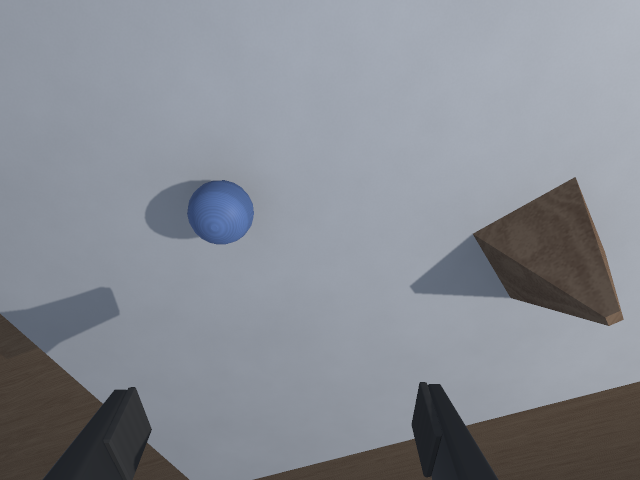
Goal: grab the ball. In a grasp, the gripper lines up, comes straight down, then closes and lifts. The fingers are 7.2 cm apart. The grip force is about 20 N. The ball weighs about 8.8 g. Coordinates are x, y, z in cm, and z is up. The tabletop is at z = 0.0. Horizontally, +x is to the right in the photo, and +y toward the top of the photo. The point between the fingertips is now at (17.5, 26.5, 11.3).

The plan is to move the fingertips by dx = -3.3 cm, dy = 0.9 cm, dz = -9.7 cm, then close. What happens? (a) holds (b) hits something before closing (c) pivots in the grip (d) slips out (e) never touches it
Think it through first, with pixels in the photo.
Open fingertips: (147, 213) and (300, 212)
Their height above the table: 1.6 cm
Way in: clear.
The fingers overlap it by 1.4 cm from their tips.
Width at the pads: 3.0 cm
Once gripped, the pads press on it about 10° from head-on.
Weight: about 8.8 g
Center of mass: (221, 212), 0.0 cm horizontally from the middle of where it's gripped
The pads can hold that.
Answer: a

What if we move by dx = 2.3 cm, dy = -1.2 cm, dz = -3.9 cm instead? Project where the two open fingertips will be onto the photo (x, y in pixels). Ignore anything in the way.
(256, 335) and (449, 332)

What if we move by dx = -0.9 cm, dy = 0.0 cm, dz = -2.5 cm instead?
(147, 339) and (370, 336)
